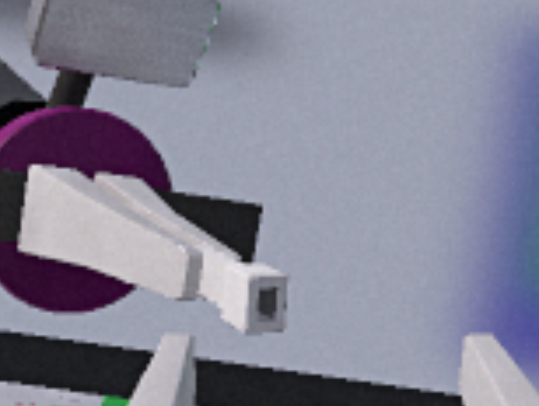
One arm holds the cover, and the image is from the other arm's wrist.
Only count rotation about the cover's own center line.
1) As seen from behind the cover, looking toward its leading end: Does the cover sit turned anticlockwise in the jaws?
No
